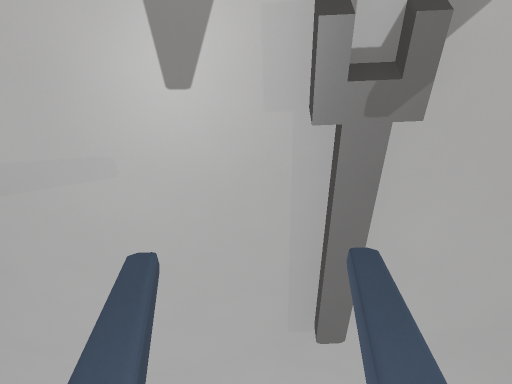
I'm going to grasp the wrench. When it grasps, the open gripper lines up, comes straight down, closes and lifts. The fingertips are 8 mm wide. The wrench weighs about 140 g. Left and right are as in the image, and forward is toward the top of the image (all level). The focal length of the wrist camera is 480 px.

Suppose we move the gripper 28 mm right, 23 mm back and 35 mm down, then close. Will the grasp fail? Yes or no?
No
